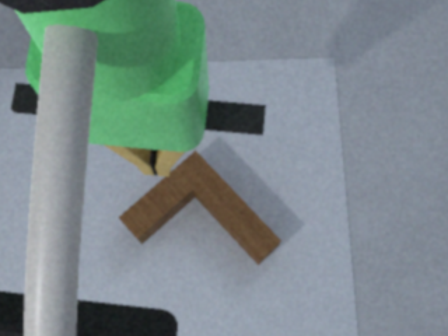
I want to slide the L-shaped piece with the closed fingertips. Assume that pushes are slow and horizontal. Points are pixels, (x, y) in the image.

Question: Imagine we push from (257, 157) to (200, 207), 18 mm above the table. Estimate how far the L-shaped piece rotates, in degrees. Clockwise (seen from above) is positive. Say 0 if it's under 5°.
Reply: 0
